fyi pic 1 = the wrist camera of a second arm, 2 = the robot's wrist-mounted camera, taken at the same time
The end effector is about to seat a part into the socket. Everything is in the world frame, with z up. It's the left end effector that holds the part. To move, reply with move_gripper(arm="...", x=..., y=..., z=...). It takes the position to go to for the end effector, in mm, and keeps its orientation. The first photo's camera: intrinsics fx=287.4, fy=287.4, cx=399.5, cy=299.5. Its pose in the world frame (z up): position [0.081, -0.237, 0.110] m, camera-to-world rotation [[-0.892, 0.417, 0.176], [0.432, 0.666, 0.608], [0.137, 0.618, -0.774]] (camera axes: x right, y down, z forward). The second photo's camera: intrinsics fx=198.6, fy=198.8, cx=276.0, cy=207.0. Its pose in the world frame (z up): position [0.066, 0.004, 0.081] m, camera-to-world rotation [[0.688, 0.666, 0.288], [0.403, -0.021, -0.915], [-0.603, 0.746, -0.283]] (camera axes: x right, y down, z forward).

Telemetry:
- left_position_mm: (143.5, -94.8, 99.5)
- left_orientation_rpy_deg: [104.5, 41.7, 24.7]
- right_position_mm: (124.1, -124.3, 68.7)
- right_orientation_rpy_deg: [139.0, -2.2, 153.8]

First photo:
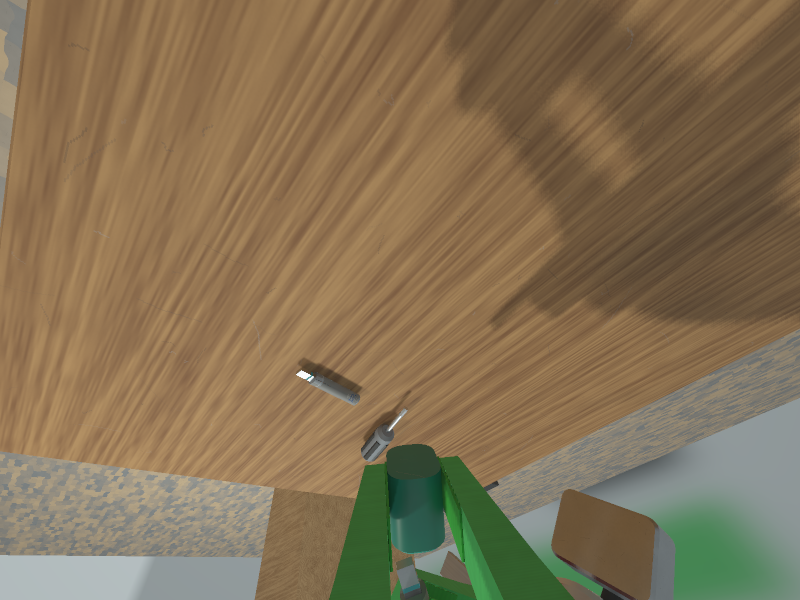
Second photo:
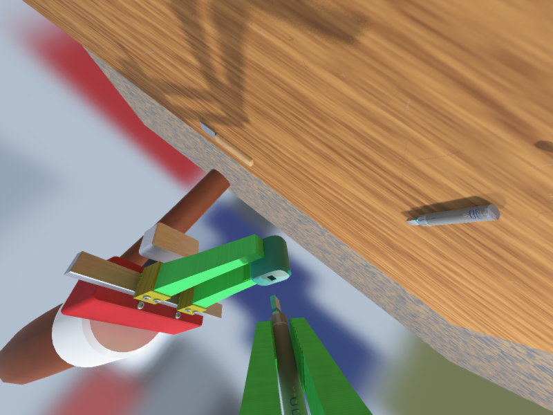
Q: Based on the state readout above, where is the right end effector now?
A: (124.1, -124.3, 68.7)

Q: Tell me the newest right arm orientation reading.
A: [139.0, -2.2, 153.8]

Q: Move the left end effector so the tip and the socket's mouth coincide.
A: move_gripper(arm="left", x=135.6, y=-98.1, z=91.2)
